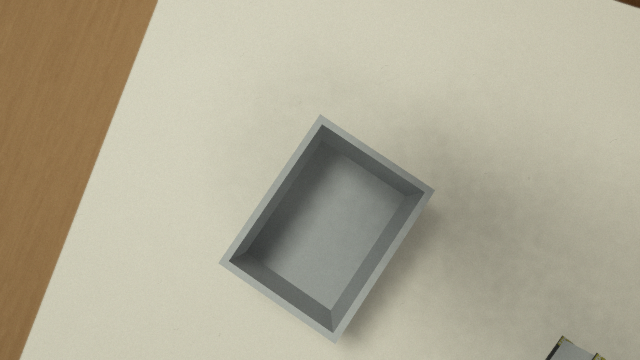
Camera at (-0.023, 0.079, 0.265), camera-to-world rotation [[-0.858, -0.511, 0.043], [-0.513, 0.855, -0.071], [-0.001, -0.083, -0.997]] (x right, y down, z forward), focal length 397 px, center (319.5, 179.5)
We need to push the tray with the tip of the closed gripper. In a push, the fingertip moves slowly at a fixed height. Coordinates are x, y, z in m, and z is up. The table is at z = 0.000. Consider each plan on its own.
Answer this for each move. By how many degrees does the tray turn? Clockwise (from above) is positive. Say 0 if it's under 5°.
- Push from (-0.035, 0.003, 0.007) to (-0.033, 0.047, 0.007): 0
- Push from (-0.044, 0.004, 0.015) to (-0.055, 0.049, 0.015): 16
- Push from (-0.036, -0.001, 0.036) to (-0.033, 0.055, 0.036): 0
